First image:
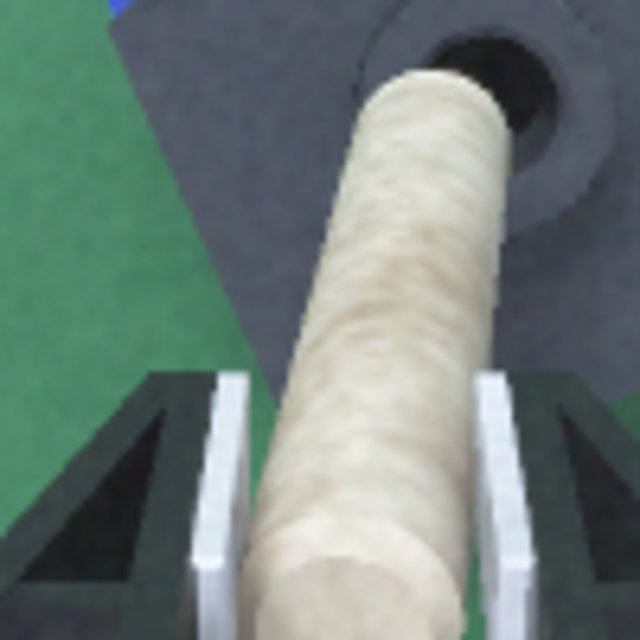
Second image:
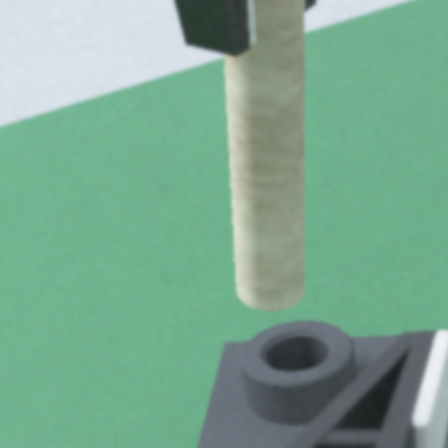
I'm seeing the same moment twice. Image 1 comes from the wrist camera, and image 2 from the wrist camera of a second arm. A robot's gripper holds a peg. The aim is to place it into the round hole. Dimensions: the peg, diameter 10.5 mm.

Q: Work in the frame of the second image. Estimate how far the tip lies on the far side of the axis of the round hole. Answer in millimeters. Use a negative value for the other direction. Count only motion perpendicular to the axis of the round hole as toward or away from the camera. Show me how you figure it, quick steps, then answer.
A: Tip at (271, 295), round hole at (297, 350)
Gap along the axis ≈ 13.5 mm
Pushed straight in, it lands at (282, 364)
Its miss has a component of 11.7 px toward the camera
Scale that way ≈ 3.38 px/mm
Offset = 11.7 / 3.38 = 3.5 mm
So: -3.5
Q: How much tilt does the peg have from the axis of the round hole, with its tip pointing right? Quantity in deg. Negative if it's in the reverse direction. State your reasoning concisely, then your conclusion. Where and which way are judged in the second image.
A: Tip at (271, 295)
30 mm back along its center line: (267, 135)
If it were straight, that would be at (242, 119)
The difference has a component of 21.4 px right
At about 7.17 px/mm, that's 21.4 / 7.17 = 3.0 mm
Its back end leans asin(3.0 / 30) = 6° that way, so its tip points left
So: -6
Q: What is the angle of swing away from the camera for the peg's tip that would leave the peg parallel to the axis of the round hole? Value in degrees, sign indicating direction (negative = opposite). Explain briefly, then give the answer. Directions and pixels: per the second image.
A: If it were straight, the peg would be seen about 59° from end-on
It's seen about 49° from end-on
Its back end leans 59 - 49 = 10° toward the camera, so its tip points away from the camera
So: -10
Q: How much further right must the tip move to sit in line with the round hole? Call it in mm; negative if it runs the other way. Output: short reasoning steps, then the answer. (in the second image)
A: Tip at (271, 295), round hole at (297, 350)
Gap along the axis ≈ 13.5 mm
Pushed straight in, it lands at (282, 364)
Its miss has a component of 16.4 px left
Scale that way ≈ 6.1 px/mm
Offset = 16.4 / 6.1 = 2.7 mm
So: 2.7
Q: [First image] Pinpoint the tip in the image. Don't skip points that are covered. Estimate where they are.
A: (433, 138)
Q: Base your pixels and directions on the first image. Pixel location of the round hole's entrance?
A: (487, 111)
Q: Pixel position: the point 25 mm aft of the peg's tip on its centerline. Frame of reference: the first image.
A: (406, 284)
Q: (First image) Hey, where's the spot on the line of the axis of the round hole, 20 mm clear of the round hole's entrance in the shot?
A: (502, 159)
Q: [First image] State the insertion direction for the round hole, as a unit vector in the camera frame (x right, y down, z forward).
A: [0.00, -0.29, 0.96]
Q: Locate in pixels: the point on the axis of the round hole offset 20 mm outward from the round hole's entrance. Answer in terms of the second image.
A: (281, 247)
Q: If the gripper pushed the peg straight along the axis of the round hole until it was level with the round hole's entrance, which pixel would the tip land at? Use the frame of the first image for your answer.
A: (427, 107)
